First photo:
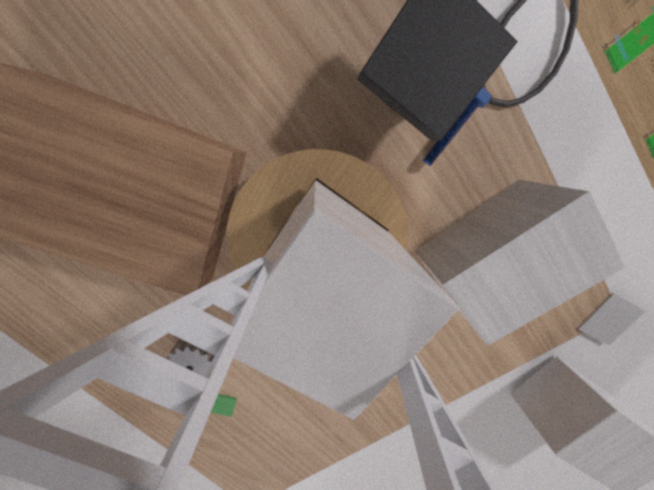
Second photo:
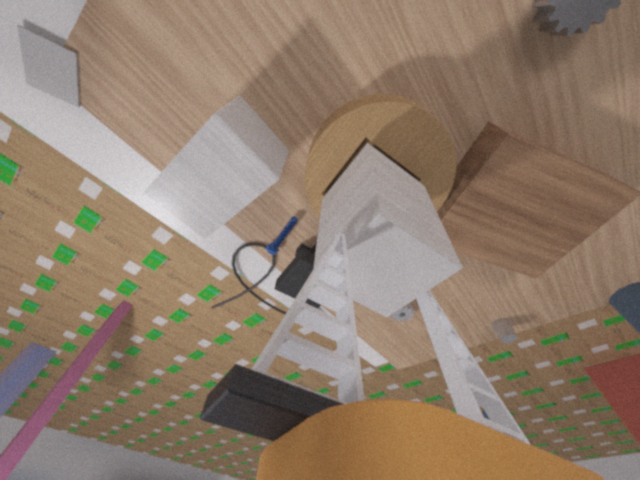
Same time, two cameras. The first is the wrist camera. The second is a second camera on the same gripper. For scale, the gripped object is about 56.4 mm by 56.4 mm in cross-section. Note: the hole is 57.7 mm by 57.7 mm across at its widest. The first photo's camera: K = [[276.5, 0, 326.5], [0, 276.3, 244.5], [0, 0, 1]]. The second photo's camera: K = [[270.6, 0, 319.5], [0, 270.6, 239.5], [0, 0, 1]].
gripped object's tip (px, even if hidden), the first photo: [327, 244]
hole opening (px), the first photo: [327, 239]
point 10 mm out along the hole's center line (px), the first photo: [327, 244]
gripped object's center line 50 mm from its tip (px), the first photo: [331, 277]
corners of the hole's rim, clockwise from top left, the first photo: [316, 177], [389, 229], [337, 293], [267, 249]
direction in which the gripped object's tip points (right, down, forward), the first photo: [-0.04, -0.31, 0.95]
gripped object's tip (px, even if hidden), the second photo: [371, 192]
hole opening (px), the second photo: [369, 187]
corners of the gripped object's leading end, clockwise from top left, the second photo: [367, 143], [422, 185], [374, 230], [323, 198]
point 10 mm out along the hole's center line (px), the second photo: [371, 192]
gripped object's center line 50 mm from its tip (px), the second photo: [377, 230]
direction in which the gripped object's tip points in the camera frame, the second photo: [0.07, -0.63, 0.77]
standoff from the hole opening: 9.0 mm
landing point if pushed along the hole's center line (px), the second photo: [370, 186]
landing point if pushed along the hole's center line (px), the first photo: [327, 239]
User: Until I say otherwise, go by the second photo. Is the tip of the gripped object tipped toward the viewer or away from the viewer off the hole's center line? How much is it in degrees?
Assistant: toward, 1°
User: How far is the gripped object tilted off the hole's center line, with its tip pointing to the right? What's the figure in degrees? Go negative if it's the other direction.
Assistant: 2
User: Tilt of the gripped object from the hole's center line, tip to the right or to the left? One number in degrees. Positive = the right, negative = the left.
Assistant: 2
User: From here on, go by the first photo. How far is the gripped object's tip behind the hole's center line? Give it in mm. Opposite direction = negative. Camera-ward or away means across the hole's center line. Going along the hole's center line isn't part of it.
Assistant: 0.0
